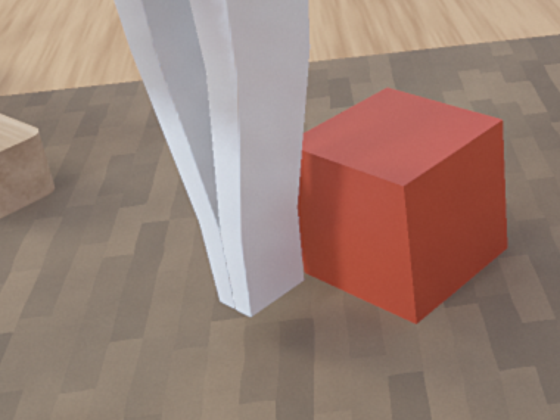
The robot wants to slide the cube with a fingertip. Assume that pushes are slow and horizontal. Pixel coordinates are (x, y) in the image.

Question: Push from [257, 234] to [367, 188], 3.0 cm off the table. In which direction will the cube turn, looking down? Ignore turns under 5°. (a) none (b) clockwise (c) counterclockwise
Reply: a
